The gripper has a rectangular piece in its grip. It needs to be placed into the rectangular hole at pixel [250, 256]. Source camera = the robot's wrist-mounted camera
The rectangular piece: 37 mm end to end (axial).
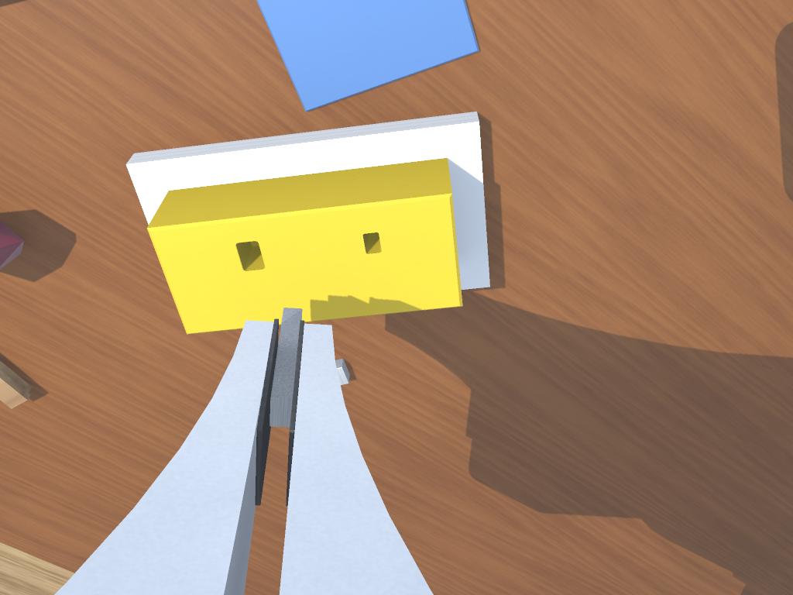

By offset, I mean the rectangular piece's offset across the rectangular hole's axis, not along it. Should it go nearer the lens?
Yes
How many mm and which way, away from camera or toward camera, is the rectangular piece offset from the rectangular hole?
8.4 mm away from the camera.
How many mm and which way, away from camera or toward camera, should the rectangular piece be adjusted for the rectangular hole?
8.4 mm toward the camera.
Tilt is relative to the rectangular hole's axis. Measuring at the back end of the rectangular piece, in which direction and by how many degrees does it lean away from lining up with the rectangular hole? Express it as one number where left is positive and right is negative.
-2°
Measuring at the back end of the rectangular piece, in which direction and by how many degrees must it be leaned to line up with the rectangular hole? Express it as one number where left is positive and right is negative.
+2°
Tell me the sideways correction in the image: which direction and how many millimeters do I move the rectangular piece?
Left, 13.7 mm
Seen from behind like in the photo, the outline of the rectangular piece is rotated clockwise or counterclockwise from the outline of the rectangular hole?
clockwise
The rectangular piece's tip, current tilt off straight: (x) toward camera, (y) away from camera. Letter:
y
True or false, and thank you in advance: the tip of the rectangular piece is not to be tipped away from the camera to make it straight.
True
